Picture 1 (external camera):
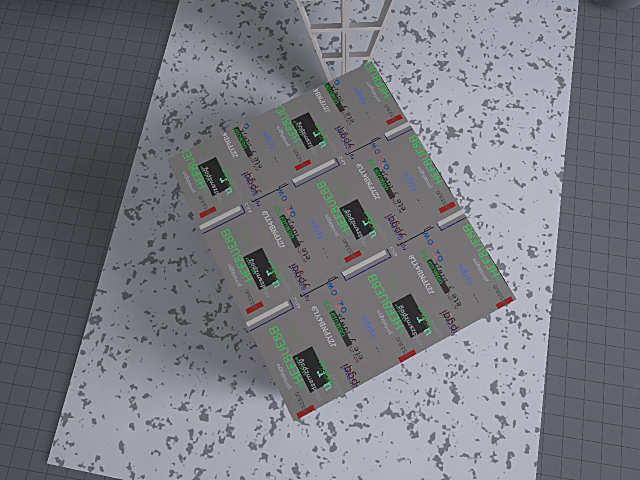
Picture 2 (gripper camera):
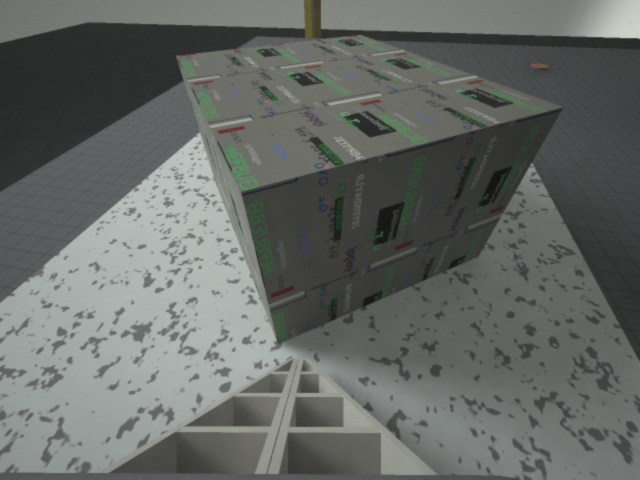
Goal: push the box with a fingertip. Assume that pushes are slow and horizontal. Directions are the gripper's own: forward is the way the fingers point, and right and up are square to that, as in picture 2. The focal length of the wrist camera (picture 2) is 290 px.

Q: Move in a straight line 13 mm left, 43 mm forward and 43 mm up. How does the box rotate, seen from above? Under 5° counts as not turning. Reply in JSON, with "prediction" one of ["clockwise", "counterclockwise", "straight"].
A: {"prediction": "clockwise"}

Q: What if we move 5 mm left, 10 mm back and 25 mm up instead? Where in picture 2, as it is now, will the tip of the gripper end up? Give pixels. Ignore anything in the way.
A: (283, 315)
